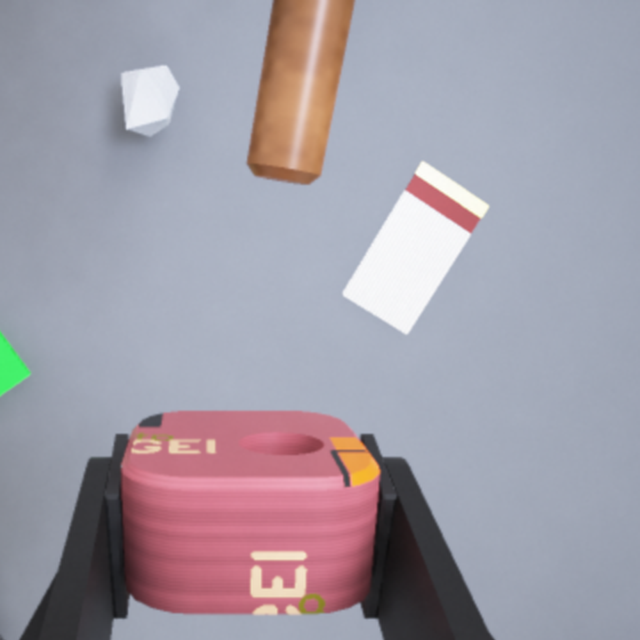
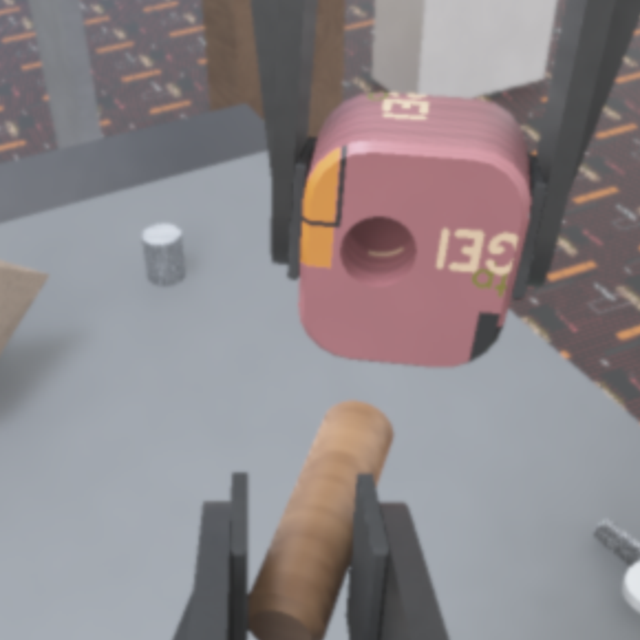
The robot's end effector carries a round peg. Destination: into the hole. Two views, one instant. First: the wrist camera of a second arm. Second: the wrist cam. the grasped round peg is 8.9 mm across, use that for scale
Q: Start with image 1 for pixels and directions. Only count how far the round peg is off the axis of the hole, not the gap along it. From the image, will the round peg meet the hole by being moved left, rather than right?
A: No
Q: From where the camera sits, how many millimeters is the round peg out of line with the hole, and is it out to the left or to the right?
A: 1.1 mm, to the left
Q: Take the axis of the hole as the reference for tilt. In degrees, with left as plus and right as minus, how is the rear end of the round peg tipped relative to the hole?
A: -9°
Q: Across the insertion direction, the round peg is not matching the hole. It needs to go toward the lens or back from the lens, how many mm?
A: Toward the lens, 5.9 mm.
